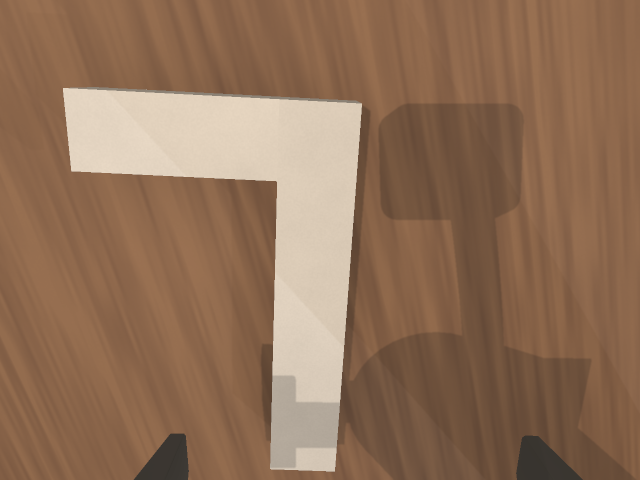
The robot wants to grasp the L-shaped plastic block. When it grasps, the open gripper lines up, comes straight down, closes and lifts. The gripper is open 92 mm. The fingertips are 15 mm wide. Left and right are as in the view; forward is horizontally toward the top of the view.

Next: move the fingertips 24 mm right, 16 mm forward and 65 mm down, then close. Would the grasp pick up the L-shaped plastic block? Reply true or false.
false

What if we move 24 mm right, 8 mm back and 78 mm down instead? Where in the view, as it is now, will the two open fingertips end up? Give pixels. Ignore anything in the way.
(290, 339) and (503, 341)

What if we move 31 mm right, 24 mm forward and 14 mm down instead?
(298, 352) and (615, 354)
